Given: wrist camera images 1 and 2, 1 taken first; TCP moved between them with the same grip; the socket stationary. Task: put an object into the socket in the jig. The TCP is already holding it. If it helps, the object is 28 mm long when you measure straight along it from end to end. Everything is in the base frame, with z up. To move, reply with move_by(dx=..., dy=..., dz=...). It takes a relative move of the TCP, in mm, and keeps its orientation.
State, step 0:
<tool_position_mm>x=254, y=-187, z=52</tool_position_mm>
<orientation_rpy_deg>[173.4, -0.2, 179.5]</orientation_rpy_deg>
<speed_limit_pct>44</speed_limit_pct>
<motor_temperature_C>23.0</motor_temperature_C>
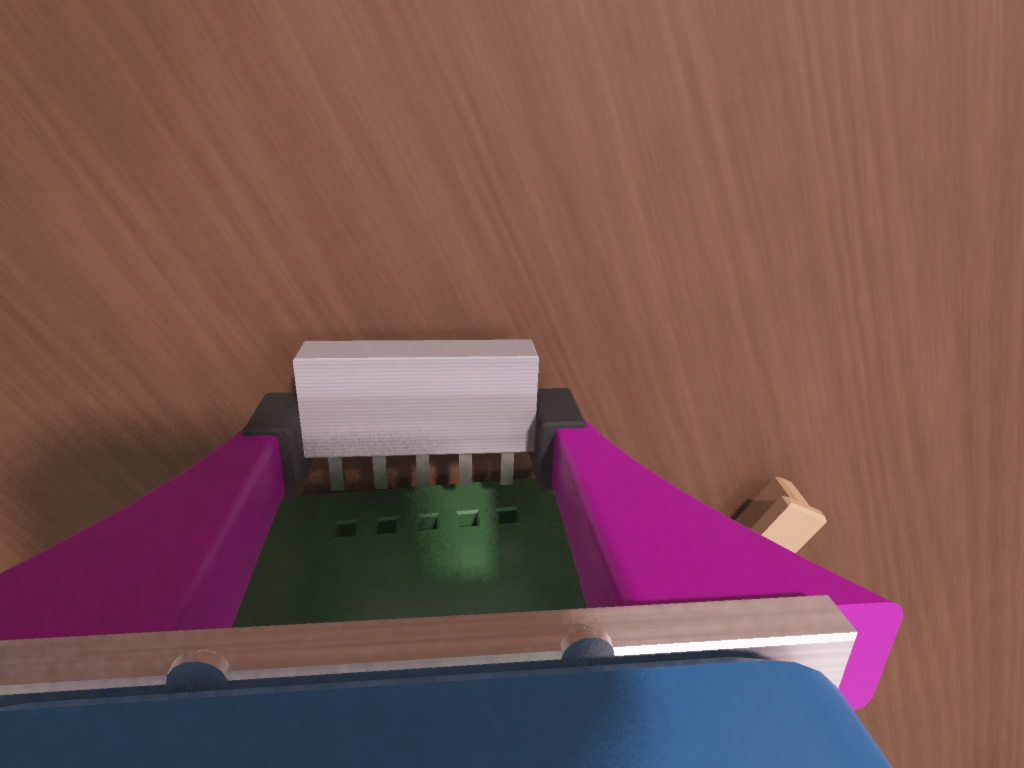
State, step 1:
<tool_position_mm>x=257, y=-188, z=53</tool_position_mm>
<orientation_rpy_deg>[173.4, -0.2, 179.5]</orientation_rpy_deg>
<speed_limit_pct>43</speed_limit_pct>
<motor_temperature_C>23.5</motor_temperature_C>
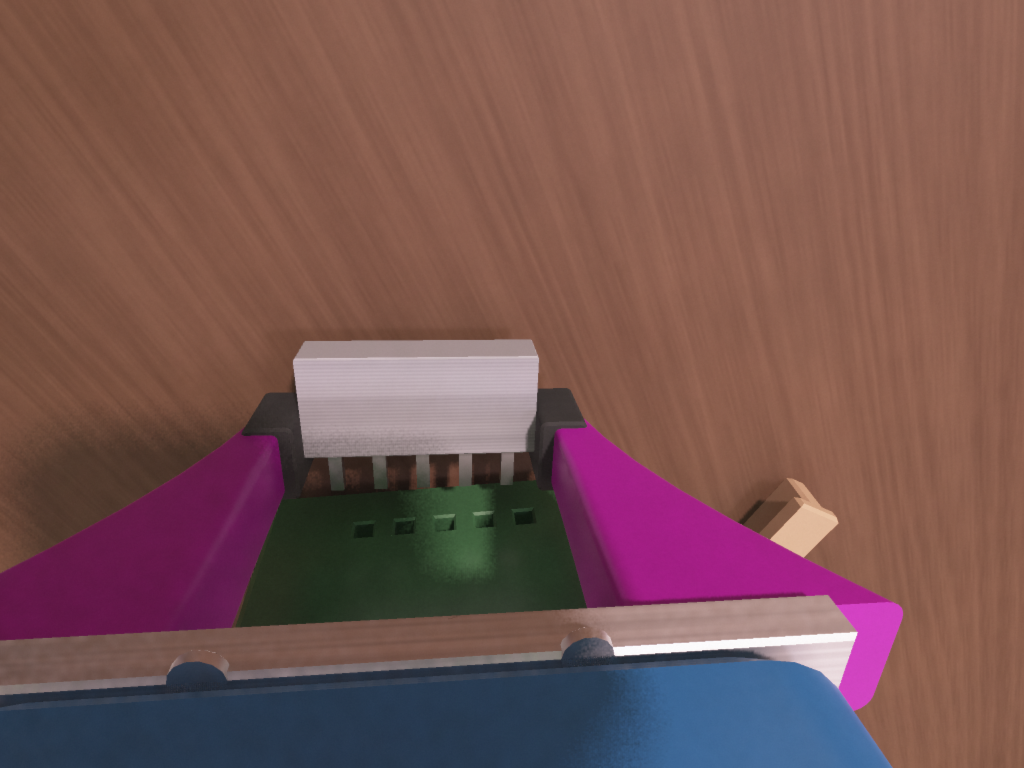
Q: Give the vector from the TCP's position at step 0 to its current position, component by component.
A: x=3, y=-1, z=1
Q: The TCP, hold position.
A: move_by(dx=0, dy=0, dz=0)
